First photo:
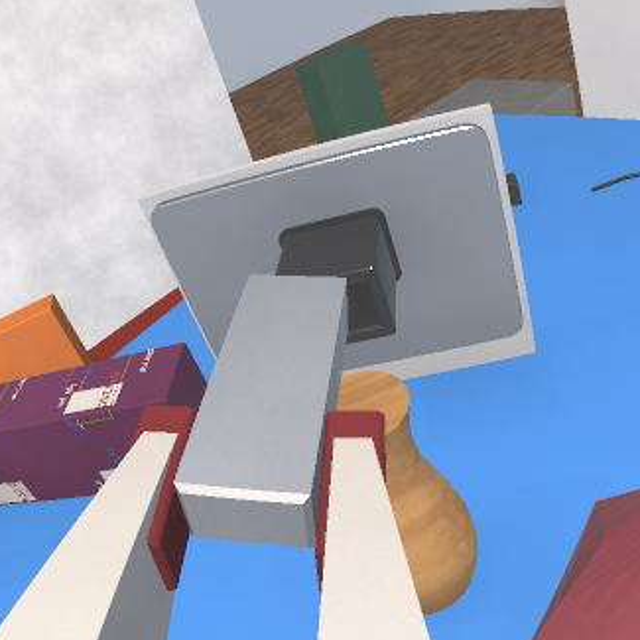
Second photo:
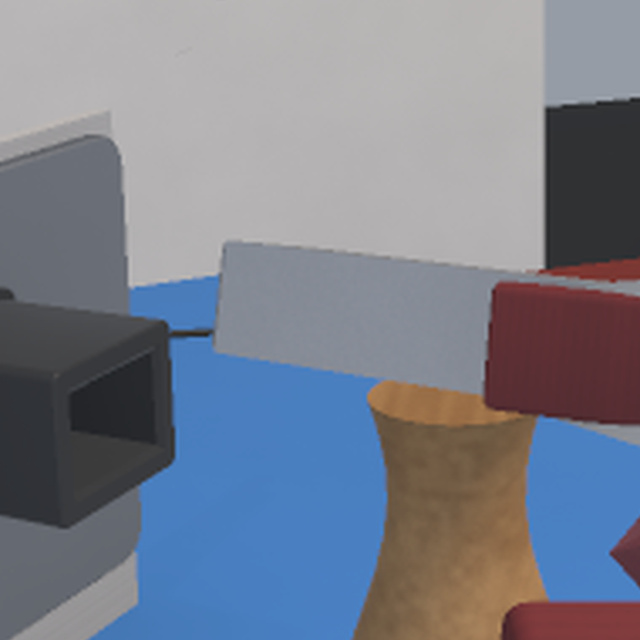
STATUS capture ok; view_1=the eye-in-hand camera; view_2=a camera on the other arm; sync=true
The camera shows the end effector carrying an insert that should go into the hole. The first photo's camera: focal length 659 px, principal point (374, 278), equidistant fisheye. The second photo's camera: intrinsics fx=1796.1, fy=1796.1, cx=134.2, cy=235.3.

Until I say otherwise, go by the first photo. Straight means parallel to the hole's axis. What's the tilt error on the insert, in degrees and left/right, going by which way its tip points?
2° right
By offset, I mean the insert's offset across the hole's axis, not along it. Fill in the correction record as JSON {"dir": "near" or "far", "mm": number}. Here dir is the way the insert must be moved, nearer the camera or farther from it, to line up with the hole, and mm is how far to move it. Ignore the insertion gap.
{"dir": "far", "mm": 20.1}
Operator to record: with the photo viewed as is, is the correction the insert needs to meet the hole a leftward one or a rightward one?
Rightward
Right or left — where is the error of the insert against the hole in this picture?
Left
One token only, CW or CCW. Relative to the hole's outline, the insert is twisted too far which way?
CW
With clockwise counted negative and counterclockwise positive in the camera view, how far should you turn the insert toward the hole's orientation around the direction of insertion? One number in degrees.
+15°
